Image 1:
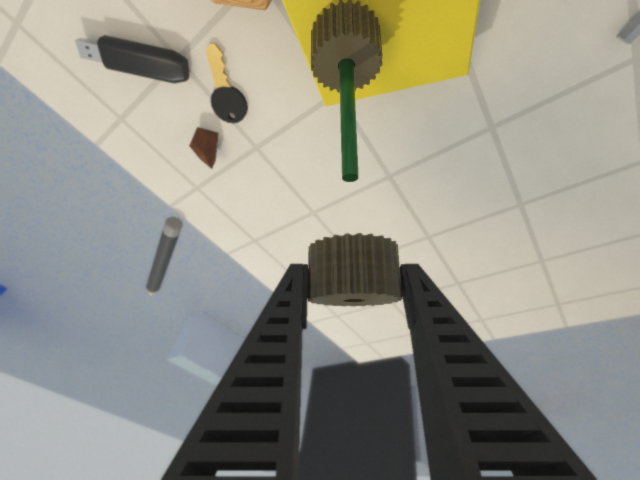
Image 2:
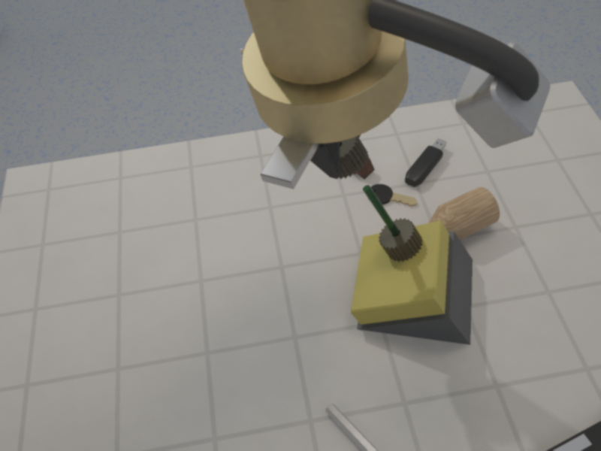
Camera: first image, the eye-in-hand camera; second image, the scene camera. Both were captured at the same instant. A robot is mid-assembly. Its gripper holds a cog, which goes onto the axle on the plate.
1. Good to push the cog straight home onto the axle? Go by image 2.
Yes. It's lined up and straight, so guide it straight on.
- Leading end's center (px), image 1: [352, 248]
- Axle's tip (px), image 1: [350, 178]
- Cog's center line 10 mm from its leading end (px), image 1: [353, 282]
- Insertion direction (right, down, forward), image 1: [0.00, -0.95, 0.32]
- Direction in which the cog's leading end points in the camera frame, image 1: [0.00, -0.95, 0.32]
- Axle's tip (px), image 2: [366, 188]
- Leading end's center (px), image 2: [349, 163]
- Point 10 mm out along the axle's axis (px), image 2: [359, 177]
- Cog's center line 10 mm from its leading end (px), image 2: [341, 151]
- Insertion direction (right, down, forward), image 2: [0.49, 0.62, 0.61]
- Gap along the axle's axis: 22.5 mm
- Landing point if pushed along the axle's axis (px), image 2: [365, 188]
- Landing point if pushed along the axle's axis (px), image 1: [350, 178]

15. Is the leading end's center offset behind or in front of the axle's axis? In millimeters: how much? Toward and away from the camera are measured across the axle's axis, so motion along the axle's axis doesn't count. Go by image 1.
Behind, 0.4 mm
